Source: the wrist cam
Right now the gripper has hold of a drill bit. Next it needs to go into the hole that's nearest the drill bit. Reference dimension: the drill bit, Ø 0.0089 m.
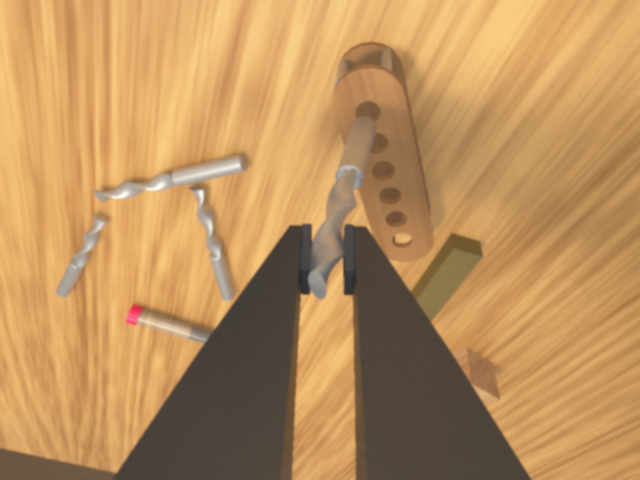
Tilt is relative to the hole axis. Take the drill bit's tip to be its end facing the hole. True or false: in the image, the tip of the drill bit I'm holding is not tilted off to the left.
True

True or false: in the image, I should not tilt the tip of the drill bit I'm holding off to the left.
False

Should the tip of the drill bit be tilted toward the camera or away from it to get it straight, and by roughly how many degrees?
Toward the camera, 6°

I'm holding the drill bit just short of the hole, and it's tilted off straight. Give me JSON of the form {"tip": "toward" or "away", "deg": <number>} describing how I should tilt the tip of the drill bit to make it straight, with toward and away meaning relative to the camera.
{"tip": "toward", "deg": 6}

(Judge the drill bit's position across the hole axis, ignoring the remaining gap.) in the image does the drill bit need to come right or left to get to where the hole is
right

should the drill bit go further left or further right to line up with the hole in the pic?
further right

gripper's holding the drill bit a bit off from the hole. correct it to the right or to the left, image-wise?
to the right
